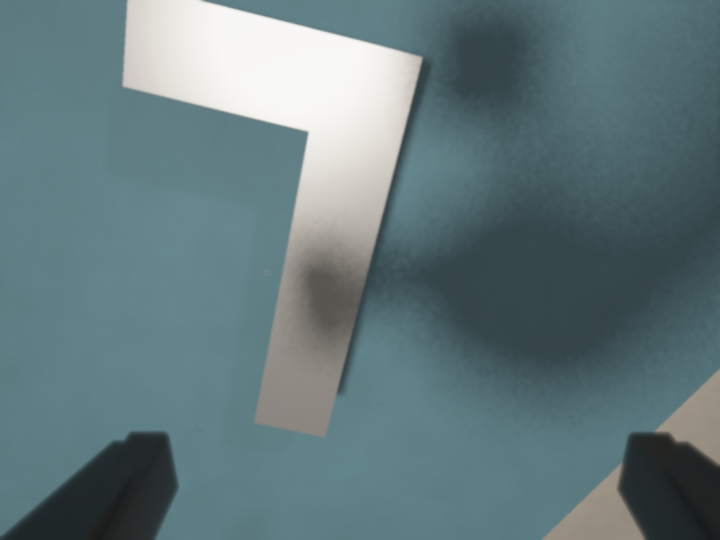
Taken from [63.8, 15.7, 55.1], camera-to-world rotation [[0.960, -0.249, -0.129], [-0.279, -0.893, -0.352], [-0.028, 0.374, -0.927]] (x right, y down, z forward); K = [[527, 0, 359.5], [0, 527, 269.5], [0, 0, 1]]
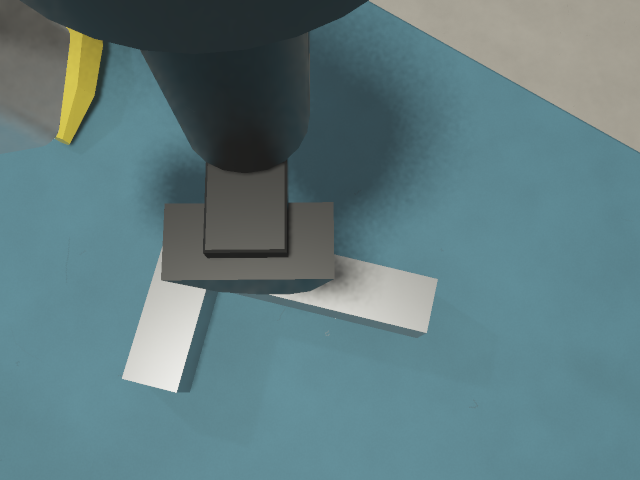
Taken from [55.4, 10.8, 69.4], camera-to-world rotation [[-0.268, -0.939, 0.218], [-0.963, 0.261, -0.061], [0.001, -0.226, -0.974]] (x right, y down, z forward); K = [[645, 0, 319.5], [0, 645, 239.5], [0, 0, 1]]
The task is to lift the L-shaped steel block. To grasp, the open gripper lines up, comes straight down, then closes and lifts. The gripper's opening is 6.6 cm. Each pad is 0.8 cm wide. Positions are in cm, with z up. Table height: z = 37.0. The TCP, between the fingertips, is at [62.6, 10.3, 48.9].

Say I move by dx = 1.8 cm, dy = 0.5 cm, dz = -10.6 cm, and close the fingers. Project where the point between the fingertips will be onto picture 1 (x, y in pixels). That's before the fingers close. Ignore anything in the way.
[433, 206]

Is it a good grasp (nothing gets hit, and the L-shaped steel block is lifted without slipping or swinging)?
No
